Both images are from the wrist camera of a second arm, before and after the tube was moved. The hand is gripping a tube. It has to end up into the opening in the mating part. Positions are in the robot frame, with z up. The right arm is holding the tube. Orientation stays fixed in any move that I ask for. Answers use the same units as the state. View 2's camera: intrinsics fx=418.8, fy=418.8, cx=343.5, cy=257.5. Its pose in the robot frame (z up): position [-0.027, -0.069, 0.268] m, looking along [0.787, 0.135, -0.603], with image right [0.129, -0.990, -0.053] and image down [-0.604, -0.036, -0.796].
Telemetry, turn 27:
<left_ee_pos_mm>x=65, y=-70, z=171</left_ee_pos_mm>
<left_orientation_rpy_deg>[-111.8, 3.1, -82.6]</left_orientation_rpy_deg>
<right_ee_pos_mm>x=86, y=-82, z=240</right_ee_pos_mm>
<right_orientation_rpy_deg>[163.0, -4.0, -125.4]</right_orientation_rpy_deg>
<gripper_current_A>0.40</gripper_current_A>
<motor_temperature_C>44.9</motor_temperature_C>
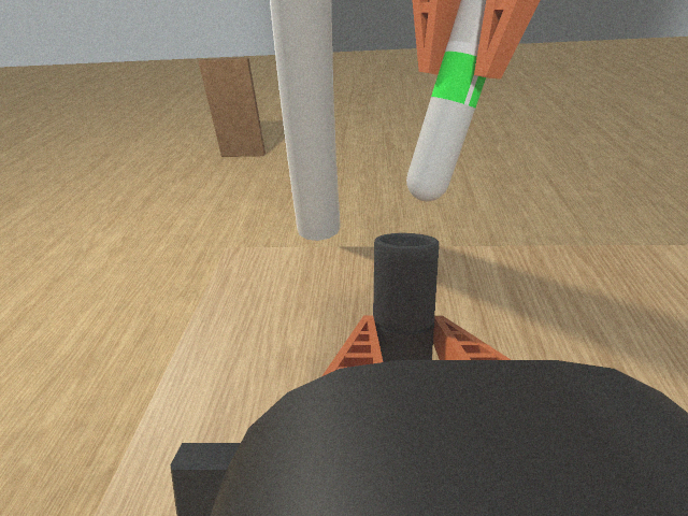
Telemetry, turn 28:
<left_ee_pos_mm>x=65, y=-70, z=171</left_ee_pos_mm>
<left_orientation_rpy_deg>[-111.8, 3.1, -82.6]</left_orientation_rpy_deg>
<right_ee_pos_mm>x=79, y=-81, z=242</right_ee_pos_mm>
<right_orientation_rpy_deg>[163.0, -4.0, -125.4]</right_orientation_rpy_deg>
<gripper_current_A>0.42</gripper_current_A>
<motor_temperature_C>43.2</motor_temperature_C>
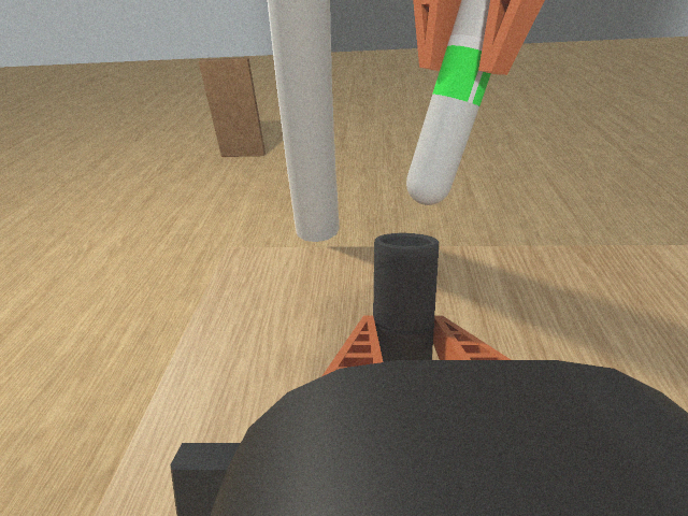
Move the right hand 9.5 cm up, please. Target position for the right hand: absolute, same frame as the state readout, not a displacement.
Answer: x=79, y=-81, z=337
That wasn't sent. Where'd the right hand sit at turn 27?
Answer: x=86, y=-82, z=240
